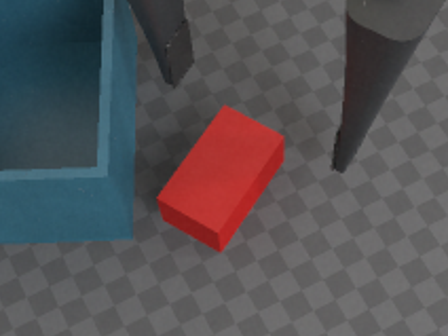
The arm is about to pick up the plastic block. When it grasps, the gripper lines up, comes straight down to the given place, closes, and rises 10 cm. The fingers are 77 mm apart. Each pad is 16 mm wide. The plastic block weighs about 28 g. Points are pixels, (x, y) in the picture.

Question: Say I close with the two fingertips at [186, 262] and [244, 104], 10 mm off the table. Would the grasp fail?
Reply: No
